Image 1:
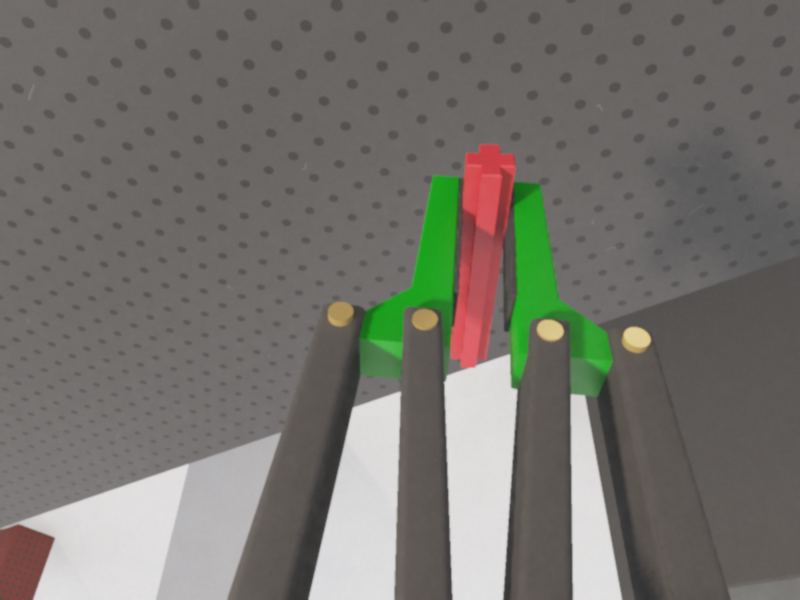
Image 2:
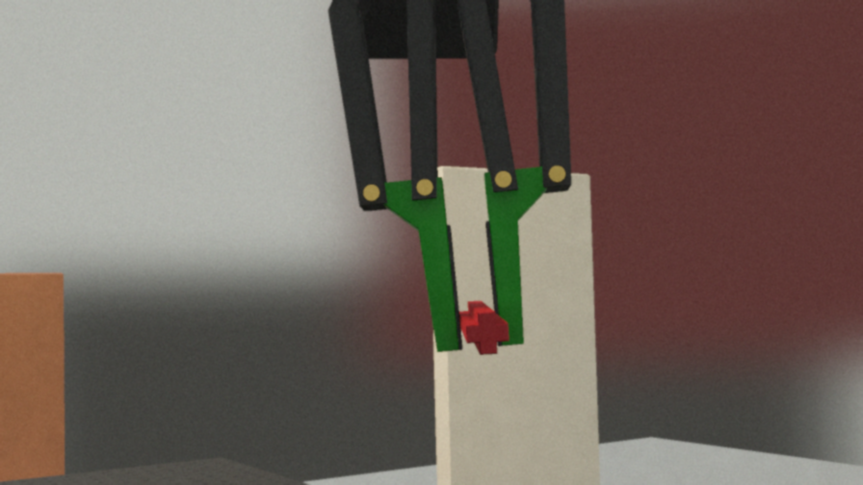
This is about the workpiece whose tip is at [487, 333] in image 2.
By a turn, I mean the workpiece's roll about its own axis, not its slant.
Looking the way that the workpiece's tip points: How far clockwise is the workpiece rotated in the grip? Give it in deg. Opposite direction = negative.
-2

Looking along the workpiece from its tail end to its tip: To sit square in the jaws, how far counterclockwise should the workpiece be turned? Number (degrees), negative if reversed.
-2

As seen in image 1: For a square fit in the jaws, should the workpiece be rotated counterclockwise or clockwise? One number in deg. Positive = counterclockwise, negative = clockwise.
-2

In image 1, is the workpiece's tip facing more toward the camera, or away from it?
away
